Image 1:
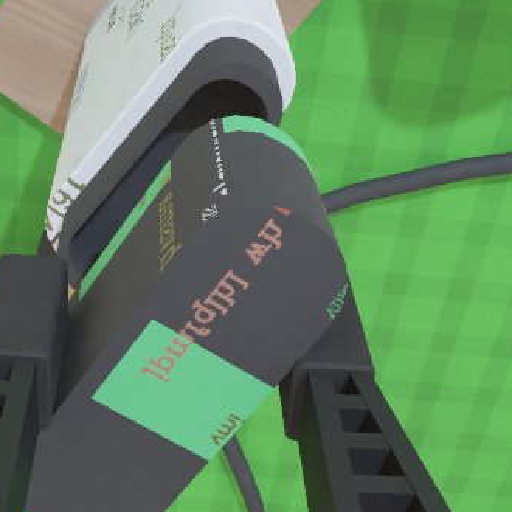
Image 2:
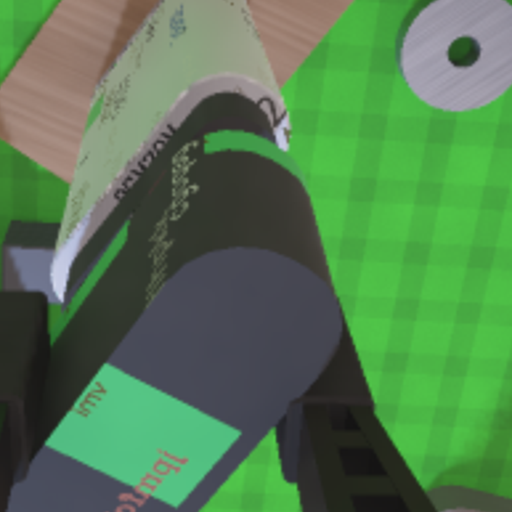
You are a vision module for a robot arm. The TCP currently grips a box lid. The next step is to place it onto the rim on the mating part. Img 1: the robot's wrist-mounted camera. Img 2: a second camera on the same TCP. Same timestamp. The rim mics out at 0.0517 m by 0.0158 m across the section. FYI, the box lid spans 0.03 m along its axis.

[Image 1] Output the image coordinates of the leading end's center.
(166, 277)

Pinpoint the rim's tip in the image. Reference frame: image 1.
(163, 189)

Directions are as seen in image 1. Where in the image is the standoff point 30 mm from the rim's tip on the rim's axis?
(162, 283)

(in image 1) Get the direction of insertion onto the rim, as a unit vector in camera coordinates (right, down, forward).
[0.01, -0.55, 0.83]

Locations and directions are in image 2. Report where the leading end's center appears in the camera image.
(162, 290)

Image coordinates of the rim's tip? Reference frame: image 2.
(167, 240)

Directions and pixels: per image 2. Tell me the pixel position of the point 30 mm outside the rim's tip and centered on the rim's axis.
(167, 339)

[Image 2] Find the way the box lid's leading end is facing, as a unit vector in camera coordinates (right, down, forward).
[0.01, -0.42, 0.91]

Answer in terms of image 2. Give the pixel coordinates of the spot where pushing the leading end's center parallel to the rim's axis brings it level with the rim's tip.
(162, 222)

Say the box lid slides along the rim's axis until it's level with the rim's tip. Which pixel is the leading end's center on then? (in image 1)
(167, 208)

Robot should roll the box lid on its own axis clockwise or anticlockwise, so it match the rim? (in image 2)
clockwise

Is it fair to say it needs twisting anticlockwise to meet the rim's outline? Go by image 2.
No

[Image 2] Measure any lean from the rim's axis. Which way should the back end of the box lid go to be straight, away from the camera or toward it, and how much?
Toward the camera, 3 degrees.

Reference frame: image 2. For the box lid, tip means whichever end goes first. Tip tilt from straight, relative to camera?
3° toward the camera.

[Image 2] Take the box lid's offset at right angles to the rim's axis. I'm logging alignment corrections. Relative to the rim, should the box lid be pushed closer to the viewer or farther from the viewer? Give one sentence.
It should be pushed farther from the viewer.

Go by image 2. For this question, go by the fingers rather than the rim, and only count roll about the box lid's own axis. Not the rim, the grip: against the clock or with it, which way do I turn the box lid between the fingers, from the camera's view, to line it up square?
against

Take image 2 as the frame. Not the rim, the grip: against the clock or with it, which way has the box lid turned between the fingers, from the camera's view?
with
